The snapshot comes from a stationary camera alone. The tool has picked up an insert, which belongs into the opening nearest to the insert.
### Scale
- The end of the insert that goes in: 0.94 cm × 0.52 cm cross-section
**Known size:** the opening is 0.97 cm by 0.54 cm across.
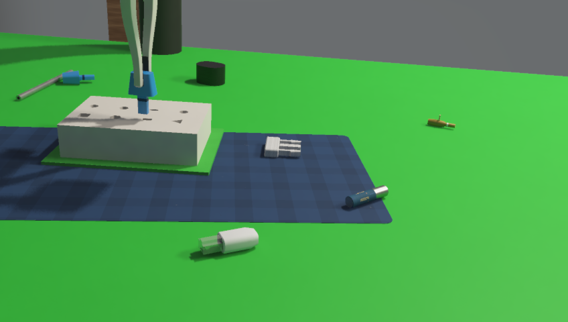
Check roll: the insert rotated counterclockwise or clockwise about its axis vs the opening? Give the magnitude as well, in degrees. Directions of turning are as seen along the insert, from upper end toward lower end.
Unclear from this view: probably between 44° clockwise and 3° counterclockwise. A closer look or another angle would help.

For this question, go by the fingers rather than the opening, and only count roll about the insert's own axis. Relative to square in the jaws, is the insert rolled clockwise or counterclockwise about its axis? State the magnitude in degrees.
Can't tell exactly from this view: probably between 14° clockwise and 33° counterclockwise. A closer look or another angle would help.
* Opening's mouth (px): [146, 119]
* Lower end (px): [143, 113]
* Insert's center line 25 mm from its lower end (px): [142, 88]
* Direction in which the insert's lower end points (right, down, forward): [-0.06, 0.92, 0.40]
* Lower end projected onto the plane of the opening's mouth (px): [143, 119]
